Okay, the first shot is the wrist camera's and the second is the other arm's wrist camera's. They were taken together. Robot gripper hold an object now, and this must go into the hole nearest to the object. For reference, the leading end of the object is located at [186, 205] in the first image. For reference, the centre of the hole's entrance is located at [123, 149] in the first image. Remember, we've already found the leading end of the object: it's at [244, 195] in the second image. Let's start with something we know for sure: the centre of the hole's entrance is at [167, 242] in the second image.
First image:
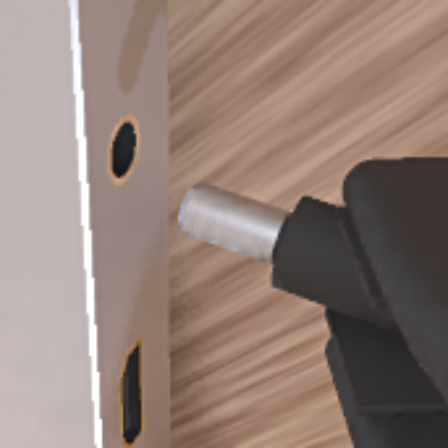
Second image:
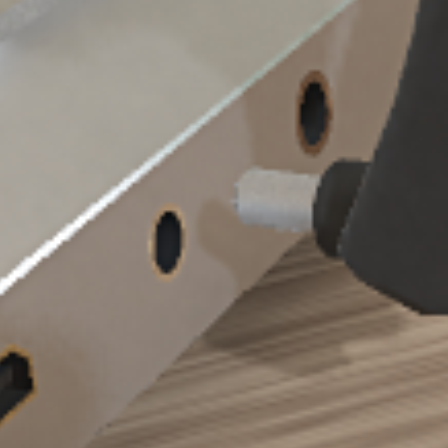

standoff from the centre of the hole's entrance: 10.2 mm
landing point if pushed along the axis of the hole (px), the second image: [151, 189]
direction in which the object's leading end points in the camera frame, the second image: [-0.86, -0.14, 0.49]
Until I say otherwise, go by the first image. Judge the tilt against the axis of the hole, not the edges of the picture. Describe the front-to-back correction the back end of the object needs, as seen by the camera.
Leaning toward the camera
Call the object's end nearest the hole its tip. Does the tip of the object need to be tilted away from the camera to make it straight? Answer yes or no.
yes
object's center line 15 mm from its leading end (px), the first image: [328, 255]
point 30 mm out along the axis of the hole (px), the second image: [445, 262]
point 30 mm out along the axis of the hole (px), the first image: [399, 202]
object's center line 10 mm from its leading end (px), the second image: [331, 207]
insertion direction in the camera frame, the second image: [-0.92, -0.08, 0.38]
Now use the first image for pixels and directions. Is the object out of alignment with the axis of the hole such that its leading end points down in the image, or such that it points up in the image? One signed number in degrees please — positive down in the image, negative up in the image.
-7
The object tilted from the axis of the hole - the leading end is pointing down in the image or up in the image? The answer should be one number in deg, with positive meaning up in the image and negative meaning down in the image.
+7
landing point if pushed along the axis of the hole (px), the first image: [97, 186]
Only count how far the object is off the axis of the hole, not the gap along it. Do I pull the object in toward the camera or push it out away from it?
Push it out away from the camera, 4.7 mm.
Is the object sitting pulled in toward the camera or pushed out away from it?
Pulled in toward the camera, 4.7 mm.
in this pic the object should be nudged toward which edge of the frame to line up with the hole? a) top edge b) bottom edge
a
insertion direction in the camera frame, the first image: [-0.90, -0.22, 0.37]
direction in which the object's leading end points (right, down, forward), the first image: [-0.90, -0.34, 0.29]
